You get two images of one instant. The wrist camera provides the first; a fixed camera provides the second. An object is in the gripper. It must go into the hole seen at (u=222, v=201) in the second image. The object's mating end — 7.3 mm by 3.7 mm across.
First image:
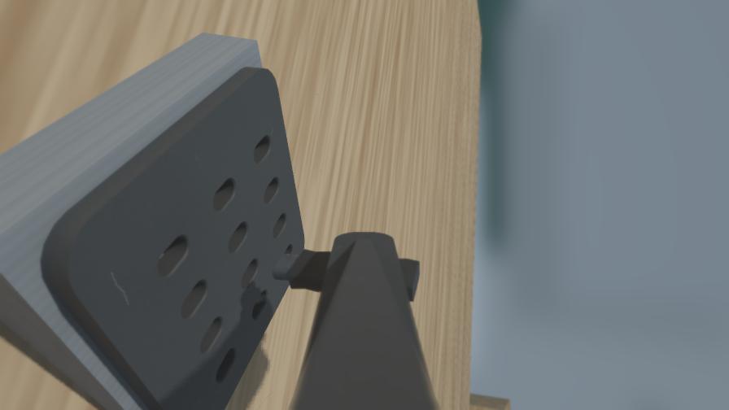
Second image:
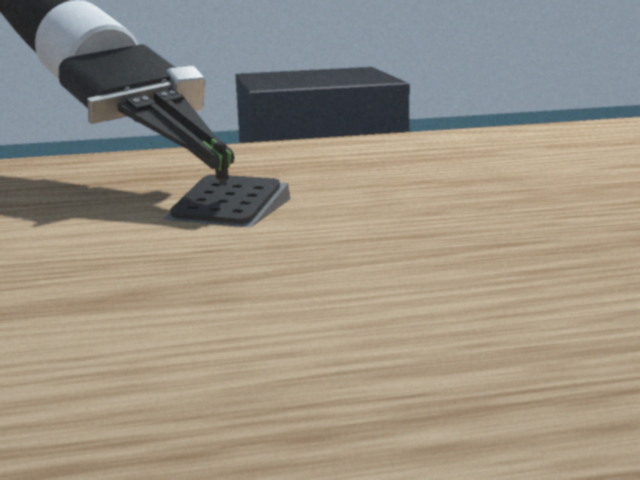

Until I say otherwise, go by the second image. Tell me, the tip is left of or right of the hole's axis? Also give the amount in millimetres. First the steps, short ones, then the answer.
Tip at (222, 184), hole at (222, 201)
Gap along the axis ≈ 10.2 mm
Pushed straight in, it lands at (225, 196)
Its miss has a component of 2.9 px right
Scale that way ≈ 1.34 px/mm
Offset = 2.9 / 1.34 = 2.2 mm
So: Right, 2.2 mm

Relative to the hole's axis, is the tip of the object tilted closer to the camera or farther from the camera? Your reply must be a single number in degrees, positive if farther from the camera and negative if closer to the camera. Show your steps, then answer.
If it were straight, the object would be seen about 66° from end-on
It's seen about 70° from end-on
Its tail end leans 70 - 66 = 4° farther from the camera, so its tip points closer to the camera
So: -4

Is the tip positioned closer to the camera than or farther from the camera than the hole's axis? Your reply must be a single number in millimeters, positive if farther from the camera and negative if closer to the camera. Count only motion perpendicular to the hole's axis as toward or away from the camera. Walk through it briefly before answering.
The second image: tip at (222, 184), hole at (222, 201)
The first image: tip at (279, 266), hole at (250, 273)
Let g be the gap along the axis, d the offset away from the second image's camera, and s the offset to the right in the second image
s ≈ 2.2 mm
In the second image it looks 12.3 mm out along the axis: 0.9 g + 0.43 d = 12.3
In the first image it looks 6.0 mm out along the axis: 0.9 g - 0.44 d + 0.05 s = 6.0
Solving: g = 10.1 mm, d = 7.4 mm
So: 7.4

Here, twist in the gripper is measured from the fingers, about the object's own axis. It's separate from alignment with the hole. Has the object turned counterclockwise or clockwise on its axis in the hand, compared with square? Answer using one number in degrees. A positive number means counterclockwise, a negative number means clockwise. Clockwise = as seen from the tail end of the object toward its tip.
19

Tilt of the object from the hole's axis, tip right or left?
Left

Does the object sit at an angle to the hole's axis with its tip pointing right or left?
Left
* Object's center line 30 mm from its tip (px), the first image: (406, 279)
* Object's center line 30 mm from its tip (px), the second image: (219, 146)
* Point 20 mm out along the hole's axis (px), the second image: (218, 176)
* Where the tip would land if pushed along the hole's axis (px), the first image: (240, 258)
